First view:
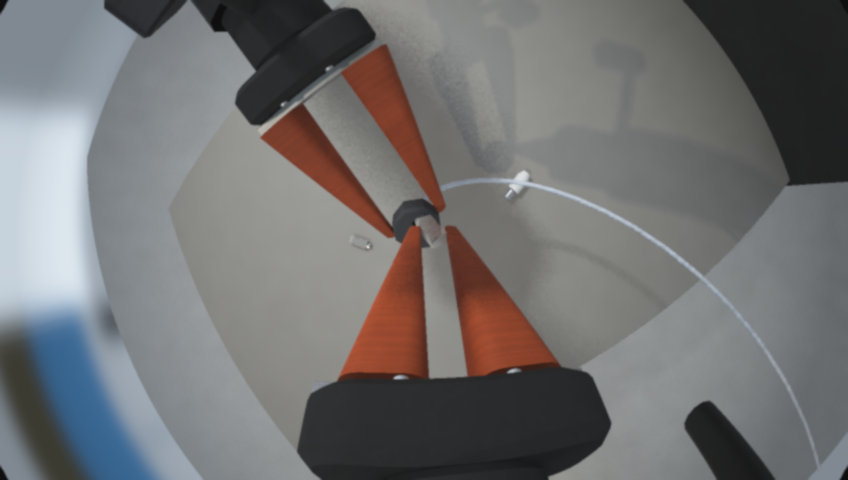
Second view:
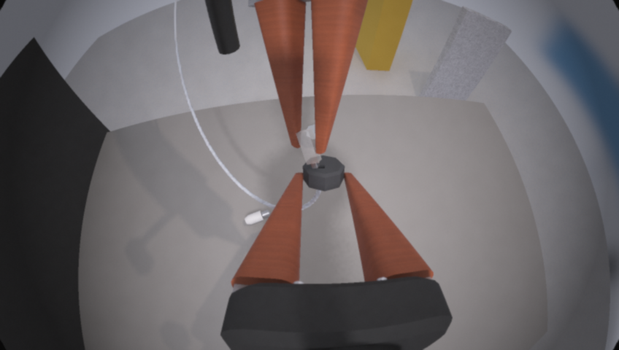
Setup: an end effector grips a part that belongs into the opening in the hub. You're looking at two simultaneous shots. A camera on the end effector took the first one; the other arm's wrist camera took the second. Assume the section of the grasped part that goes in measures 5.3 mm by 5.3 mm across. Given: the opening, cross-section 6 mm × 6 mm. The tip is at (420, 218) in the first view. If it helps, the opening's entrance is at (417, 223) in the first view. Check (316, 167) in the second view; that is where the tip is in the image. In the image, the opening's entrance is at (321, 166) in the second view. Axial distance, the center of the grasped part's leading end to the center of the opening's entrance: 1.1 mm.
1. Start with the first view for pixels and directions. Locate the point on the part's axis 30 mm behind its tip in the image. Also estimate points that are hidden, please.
(438, 238)
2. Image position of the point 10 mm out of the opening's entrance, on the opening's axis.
(417, 231)
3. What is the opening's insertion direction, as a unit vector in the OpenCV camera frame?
[-0.03, -0.53, 0.85]
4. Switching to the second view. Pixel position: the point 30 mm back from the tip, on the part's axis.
(304, 134)
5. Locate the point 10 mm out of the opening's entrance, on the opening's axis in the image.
(321, 156)
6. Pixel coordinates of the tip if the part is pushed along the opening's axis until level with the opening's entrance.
(316, 168)
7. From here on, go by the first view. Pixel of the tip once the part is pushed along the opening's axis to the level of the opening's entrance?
(420, 217)
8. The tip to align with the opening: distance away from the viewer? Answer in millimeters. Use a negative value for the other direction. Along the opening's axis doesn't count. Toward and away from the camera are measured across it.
5
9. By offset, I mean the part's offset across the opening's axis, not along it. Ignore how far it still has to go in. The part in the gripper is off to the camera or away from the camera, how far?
To the camera, 5 mm.
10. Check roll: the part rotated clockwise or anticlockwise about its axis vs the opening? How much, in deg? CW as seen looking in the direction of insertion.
Unclear from this view: probably between 29° clockwise and 7° anticlockwise. I'd look again from closer, or from another side.
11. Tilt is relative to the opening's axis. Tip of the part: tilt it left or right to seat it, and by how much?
Right by 20°
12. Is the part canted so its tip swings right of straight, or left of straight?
Left
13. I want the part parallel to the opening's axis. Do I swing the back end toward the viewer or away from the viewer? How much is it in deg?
0°
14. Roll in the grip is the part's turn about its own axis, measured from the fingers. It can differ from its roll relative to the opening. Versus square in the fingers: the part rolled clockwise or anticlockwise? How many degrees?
Unclear from this view: somewhere between 5° anticlockwise and 41° anticlockwise. A closer look or another angle would help.
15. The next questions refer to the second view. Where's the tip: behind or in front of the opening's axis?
In front
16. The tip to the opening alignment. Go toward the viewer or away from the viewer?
Away
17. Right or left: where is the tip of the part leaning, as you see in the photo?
right
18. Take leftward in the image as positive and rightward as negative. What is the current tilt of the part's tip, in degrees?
-18°
